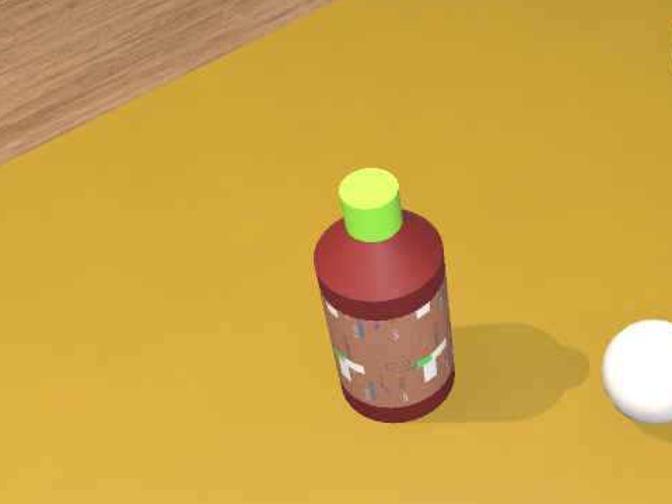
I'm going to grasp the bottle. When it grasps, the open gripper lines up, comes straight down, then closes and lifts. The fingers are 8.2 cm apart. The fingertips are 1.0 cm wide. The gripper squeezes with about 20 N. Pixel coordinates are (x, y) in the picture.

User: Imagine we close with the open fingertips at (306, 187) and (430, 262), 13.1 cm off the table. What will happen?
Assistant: It's held firmly, and lifts cleanly.
